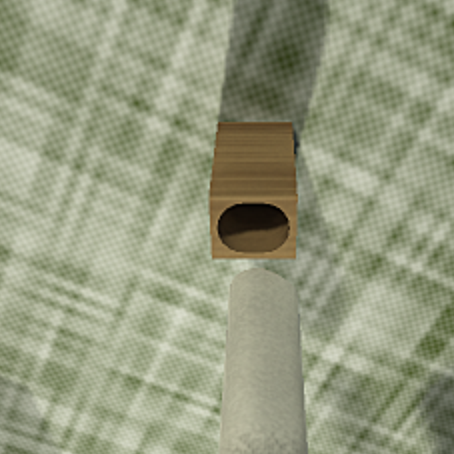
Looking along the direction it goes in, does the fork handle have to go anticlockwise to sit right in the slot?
Yes

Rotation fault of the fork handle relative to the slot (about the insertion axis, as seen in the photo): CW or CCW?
CW

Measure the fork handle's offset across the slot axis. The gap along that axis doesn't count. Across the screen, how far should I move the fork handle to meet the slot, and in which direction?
2.0 mm to the left

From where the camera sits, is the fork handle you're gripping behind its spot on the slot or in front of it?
Behind

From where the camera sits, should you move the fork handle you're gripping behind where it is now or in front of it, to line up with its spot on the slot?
In front
